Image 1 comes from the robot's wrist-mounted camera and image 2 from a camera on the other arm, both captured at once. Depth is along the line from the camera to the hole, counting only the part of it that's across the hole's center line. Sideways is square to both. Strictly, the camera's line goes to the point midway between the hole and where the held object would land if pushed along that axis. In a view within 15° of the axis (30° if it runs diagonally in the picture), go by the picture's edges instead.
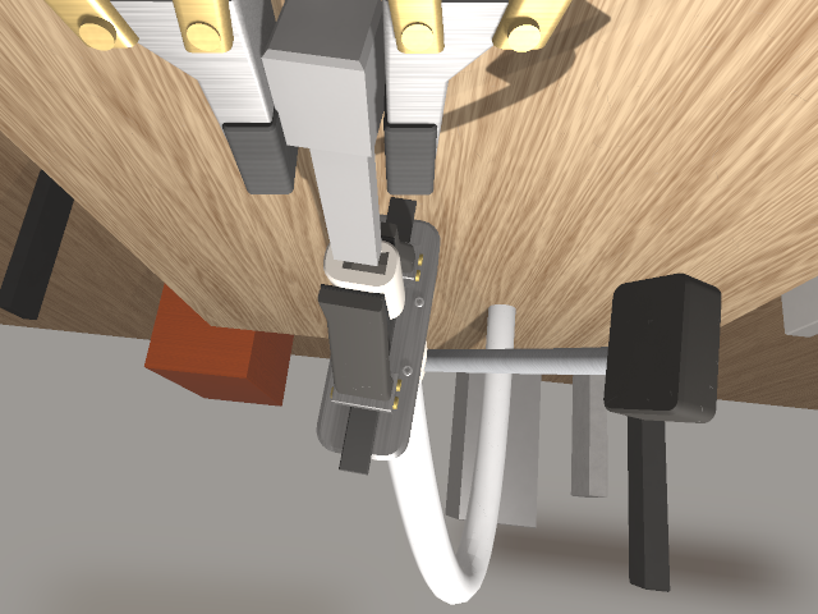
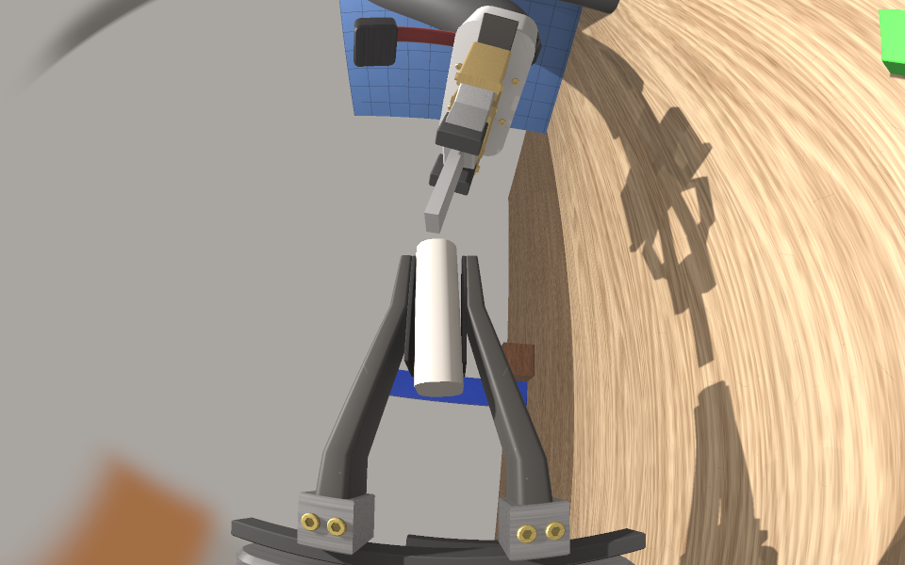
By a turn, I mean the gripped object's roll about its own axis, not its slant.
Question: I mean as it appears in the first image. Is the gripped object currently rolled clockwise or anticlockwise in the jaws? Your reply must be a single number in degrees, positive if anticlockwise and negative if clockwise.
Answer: -10

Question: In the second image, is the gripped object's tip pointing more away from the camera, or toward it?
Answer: toward
